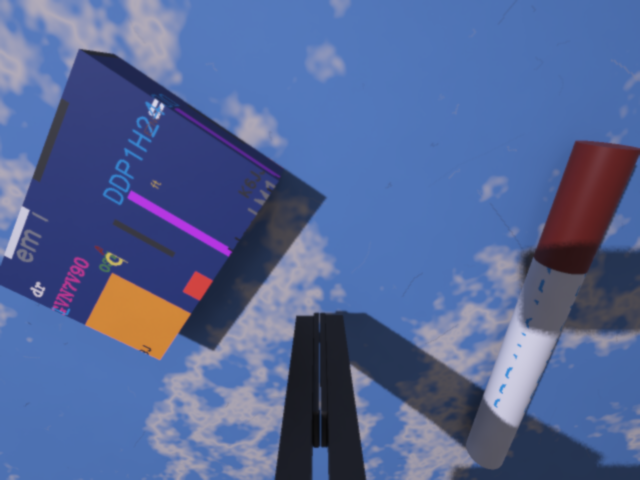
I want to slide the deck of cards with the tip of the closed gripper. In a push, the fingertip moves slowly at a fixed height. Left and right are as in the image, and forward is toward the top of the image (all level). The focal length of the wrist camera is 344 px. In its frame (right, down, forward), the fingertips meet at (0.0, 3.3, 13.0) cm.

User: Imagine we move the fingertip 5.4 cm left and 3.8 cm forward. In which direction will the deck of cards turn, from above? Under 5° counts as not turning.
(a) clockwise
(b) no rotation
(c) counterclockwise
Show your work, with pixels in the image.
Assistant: The push goes from (319, 328) to (154, 235).
In the image, it goes mostly left.
The center of mass is at (140, 225).
The push's line passes through the center of mass.
Pushing left, through the center of mass, slides it with almost no turn.
Answer: b
